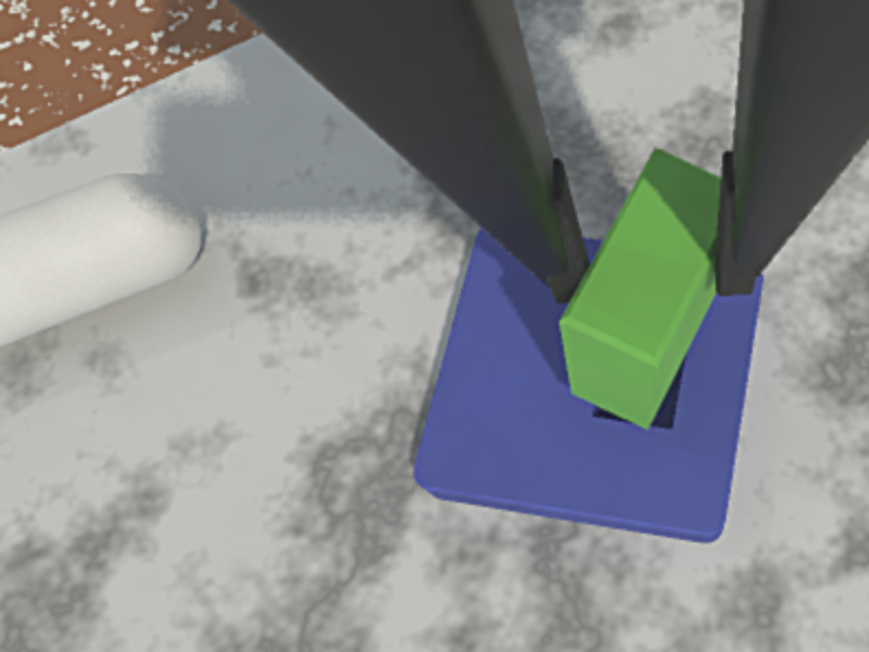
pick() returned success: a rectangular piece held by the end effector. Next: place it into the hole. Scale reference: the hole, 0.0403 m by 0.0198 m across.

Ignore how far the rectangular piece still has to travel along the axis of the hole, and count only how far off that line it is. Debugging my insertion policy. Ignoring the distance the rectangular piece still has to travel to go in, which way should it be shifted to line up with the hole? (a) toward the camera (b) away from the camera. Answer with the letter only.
b
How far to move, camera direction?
2 mm away from the camera.
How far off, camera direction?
2 mm too close to the camera.
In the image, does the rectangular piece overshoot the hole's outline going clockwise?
Yes.
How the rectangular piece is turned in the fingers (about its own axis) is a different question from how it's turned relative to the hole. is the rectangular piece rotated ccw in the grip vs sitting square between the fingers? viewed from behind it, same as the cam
no
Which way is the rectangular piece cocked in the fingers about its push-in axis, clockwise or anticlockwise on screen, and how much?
clockwise, 28°
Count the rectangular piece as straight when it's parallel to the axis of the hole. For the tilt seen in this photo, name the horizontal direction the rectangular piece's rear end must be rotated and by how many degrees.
Left, 4°
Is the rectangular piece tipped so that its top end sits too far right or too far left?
right
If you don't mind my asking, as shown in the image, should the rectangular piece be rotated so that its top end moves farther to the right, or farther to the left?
Its top end should move 4° farther to the left.
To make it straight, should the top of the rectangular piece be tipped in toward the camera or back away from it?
It should be tipped 3 degrees back away from the camera.
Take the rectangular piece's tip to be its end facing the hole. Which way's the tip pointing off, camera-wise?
Away from the camera.
